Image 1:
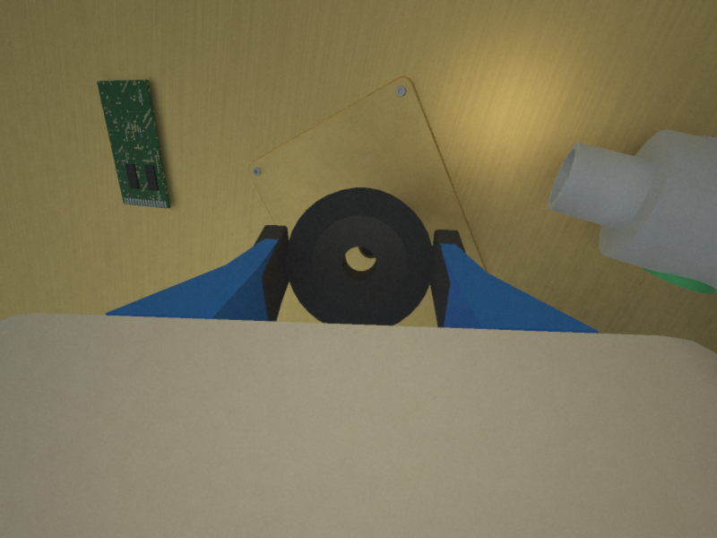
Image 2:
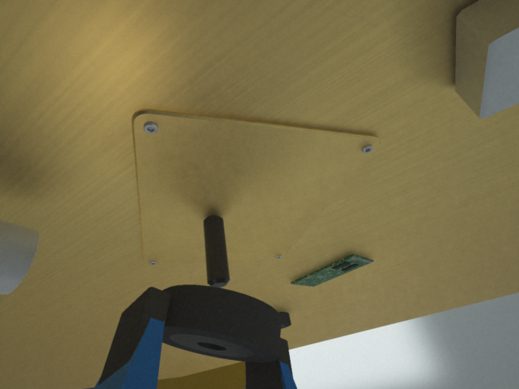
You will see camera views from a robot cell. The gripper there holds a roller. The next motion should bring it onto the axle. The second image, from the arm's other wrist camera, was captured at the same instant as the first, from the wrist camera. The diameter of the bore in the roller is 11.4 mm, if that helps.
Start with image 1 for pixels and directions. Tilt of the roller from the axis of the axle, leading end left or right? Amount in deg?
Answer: left, 16.7°
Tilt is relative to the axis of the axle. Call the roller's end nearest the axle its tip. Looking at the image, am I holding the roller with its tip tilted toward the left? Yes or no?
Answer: Yes
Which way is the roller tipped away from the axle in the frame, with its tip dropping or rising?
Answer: dropping
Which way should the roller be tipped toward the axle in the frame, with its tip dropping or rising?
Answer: rising
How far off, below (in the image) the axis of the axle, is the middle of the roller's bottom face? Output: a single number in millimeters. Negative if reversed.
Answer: 0
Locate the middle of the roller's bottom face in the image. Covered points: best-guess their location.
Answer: (360, 255)
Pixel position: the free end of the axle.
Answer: (368, 248)
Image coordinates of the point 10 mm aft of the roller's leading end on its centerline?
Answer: (359, 261)
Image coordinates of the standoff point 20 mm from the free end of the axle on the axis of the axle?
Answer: (350, 265)
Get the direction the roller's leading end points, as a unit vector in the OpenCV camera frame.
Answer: [0.05, -0.22, 0.97]
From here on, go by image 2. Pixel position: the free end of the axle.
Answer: (219, 285)
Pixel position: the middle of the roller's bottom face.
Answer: (220, 308)
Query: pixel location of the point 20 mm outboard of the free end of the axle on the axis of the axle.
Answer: (223, 337)
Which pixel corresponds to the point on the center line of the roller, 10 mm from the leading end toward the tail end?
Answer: (214, 335)
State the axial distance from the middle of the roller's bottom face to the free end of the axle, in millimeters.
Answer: 9 mm
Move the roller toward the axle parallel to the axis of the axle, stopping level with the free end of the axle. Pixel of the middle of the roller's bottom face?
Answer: (218, 285)
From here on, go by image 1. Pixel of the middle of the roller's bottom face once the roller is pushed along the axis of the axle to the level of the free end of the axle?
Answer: (368, 248)
